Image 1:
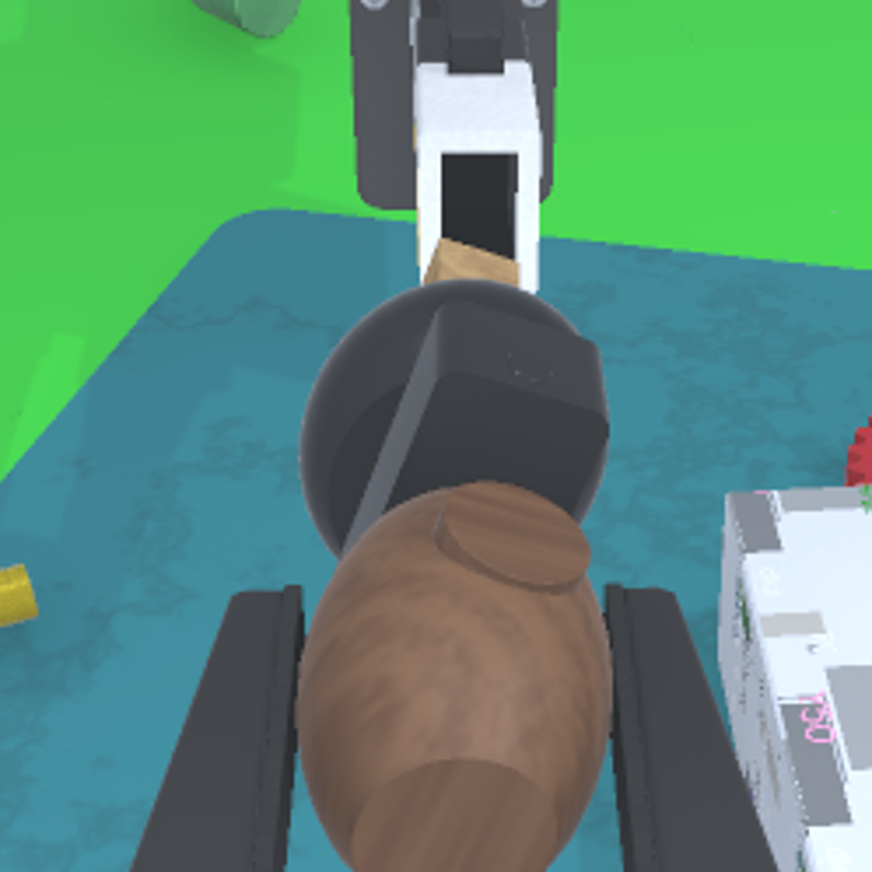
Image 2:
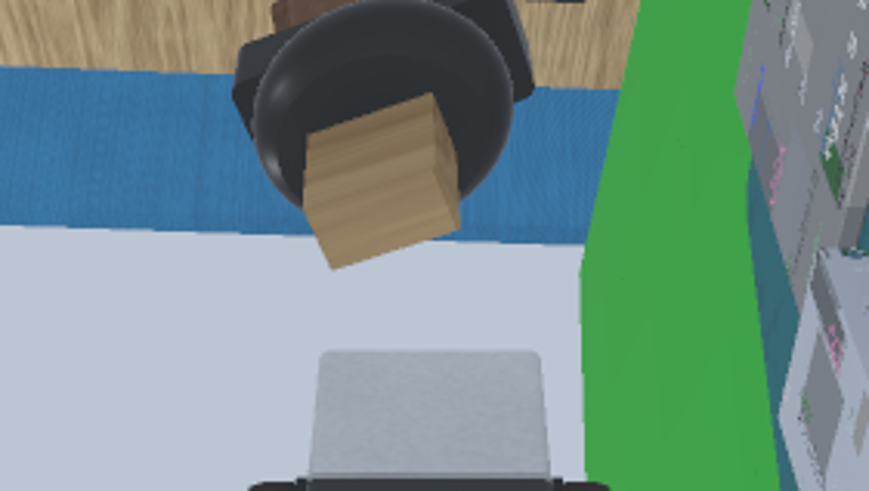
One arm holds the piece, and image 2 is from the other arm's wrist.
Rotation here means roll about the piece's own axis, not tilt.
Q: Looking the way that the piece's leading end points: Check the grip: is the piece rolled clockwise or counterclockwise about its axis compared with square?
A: clockwise

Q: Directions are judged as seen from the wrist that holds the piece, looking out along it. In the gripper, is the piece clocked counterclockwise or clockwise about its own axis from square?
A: clockwise
